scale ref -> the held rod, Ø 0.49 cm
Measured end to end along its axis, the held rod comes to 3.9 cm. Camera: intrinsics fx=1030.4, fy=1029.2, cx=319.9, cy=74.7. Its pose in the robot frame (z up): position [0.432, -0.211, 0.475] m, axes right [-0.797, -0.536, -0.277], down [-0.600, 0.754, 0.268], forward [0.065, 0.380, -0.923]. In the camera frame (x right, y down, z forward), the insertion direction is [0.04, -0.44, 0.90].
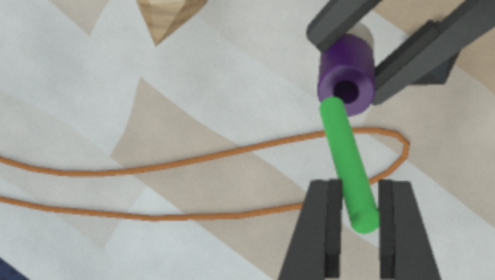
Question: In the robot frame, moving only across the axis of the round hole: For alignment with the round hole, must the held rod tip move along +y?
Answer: no

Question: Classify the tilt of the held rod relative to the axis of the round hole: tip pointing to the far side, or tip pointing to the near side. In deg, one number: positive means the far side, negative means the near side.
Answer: 1

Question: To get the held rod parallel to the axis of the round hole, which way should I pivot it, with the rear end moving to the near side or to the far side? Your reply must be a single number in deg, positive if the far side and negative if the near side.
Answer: 1

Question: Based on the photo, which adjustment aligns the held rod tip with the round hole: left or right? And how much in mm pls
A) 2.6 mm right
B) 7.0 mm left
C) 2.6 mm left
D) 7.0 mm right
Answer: A

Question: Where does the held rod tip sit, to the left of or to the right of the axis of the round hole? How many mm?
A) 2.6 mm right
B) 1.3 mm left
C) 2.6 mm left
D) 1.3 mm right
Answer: C

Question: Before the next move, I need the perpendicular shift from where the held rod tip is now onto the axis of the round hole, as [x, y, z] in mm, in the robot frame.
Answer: [-2.2, -1.3, -0.6]

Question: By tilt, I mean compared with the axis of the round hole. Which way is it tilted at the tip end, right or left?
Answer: left

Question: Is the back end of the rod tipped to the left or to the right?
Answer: right

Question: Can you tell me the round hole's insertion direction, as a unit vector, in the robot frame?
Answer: [0.29, -0.01, -0.96]

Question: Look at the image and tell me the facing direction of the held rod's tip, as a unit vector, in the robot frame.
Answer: [0.42, 0.08, -0.90]
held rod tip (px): [331, 108]
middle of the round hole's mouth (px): [345, 92]
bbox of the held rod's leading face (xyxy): [319, 97, 344, 119]
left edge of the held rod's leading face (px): [319, 108]
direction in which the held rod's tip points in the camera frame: [-0.13, -0.44, 0.89]
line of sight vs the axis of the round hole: 27°
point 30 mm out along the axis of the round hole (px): [343, 171]
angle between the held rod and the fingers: 10°
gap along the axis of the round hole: 7.1 mm
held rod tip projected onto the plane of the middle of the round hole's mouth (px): [332, 91]
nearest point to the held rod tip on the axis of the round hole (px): [345, 109]
